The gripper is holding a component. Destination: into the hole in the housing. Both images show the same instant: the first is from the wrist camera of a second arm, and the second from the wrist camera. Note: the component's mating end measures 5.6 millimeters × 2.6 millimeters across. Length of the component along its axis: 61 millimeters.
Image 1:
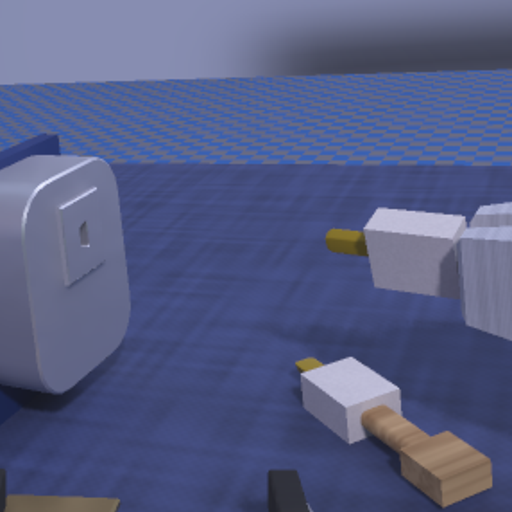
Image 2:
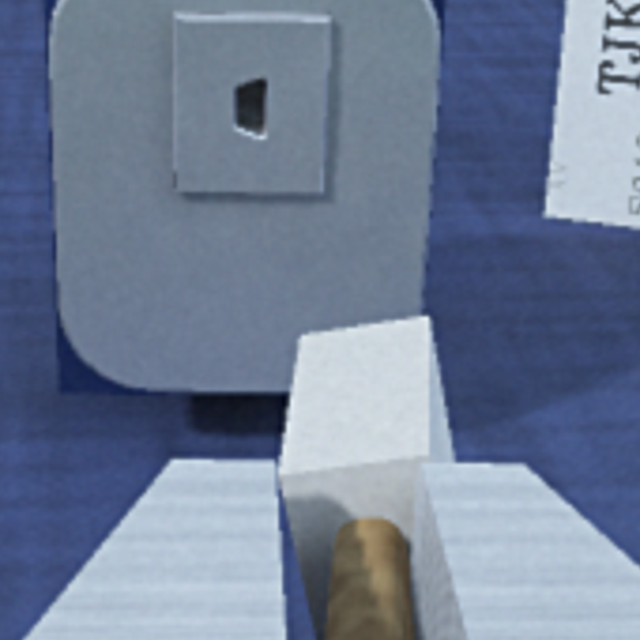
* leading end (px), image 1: (327, 241)
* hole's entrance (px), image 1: (84, 235)
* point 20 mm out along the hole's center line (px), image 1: (155, 241)
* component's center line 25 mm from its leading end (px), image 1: (437, 254)
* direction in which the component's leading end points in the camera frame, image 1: [-0.82, 0.01, 0.57]
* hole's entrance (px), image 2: (250, 107)
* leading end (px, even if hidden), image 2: (386, 350)
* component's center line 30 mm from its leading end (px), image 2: (375, 568)
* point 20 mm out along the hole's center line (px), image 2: (251, 169)
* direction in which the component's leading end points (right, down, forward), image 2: [0.10, -0.46, 0.88]
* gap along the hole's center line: 59 mm
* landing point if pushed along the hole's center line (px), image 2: (342, 114)
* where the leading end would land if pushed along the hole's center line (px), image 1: (105, 224)

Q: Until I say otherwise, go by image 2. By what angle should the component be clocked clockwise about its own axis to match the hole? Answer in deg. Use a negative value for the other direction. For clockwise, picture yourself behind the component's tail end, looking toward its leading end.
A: 13

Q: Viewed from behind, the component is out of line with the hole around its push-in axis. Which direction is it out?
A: Counterclockwise

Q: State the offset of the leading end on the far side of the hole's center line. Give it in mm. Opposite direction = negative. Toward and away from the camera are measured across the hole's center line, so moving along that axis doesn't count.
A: 2

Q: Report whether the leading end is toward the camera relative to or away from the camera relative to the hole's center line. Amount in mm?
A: away, 2 mm

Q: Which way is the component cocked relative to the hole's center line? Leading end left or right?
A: right

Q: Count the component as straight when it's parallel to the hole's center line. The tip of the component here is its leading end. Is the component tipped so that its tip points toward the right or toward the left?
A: Its tip points toward the right.

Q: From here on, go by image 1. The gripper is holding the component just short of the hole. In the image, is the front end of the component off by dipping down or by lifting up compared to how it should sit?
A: up

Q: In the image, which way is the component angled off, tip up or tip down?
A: Tip up
